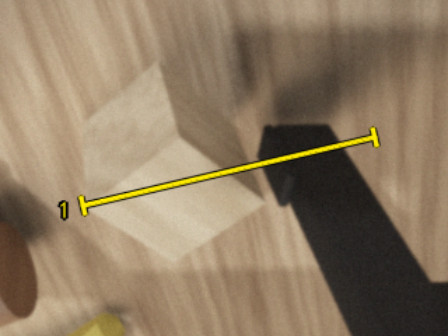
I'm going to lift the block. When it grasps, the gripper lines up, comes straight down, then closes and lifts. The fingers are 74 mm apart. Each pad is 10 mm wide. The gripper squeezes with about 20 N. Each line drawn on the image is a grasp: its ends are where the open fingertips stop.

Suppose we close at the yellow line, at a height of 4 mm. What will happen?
It slips out as the fingers close.
